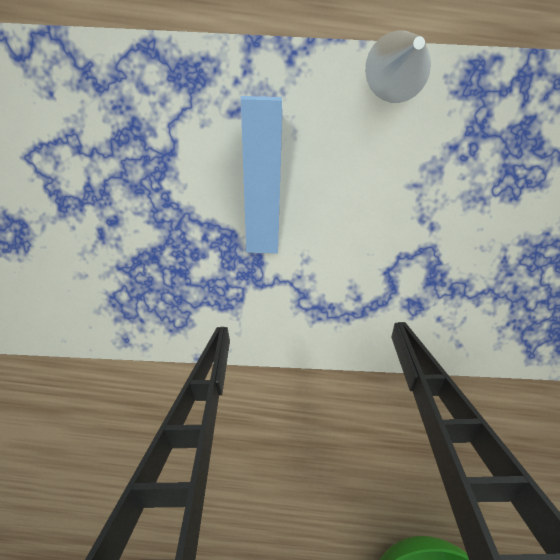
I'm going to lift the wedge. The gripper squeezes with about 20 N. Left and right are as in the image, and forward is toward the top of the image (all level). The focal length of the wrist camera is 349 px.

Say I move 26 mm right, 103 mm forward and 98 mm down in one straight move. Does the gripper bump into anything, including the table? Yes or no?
No

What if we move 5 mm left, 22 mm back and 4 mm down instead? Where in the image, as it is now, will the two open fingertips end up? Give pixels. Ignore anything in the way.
(221, 375) and (376, 371)

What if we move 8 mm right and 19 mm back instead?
(249, 373) and (408, 369)

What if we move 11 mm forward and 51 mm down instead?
(242, 281) and (366, 278)
